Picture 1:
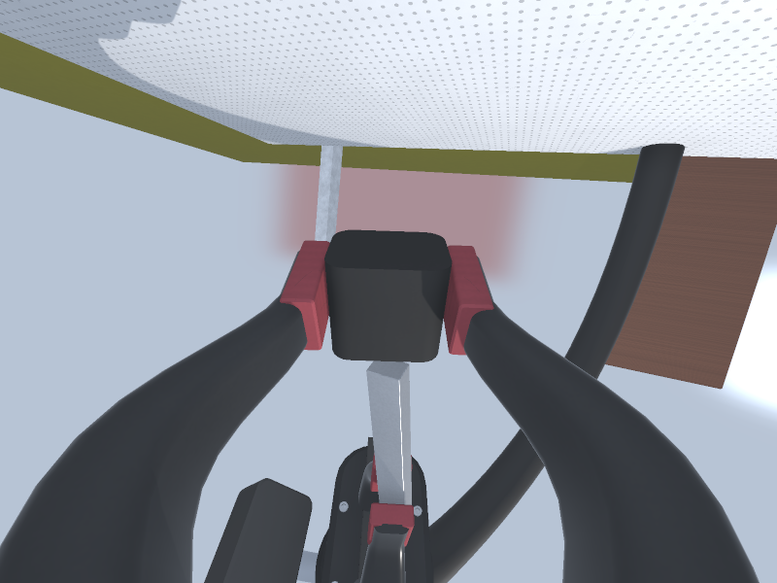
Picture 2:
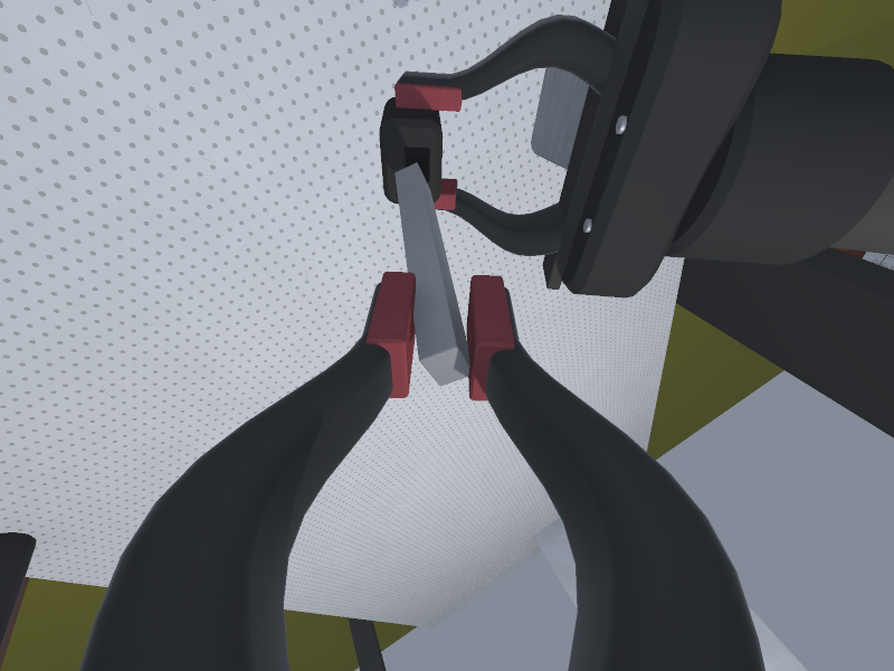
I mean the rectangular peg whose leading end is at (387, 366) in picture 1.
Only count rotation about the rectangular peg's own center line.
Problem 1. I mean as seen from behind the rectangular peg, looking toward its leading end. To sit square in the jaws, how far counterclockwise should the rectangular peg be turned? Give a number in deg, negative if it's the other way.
-24
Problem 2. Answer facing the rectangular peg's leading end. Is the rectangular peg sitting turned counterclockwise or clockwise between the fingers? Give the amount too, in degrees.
Clockwise, 24°
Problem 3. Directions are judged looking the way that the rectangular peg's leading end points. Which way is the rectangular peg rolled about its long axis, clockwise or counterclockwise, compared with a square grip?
Counterclockwise
